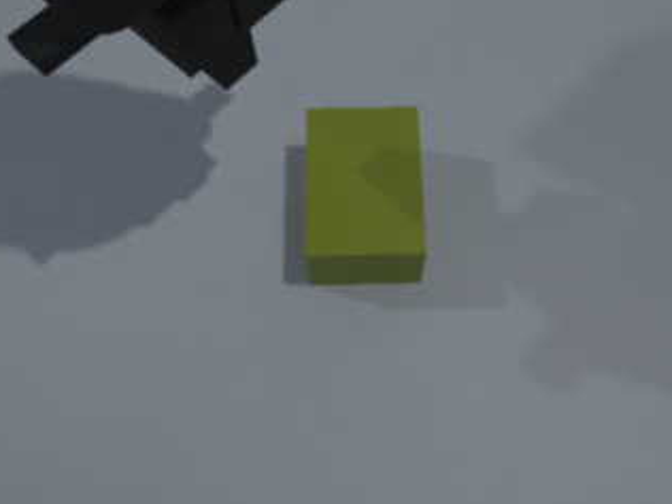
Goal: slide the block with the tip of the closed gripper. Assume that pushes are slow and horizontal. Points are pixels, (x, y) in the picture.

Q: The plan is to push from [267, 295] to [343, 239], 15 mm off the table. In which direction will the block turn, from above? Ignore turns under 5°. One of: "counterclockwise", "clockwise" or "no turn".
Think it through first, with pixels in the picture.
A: In the picture, it goes mostly right.
The center of mass is at [364, 196].
The push's line passes below the center of mass.
Pushing right, below the center of mass, turns it counterclockwise.
Answer: counterclockwise
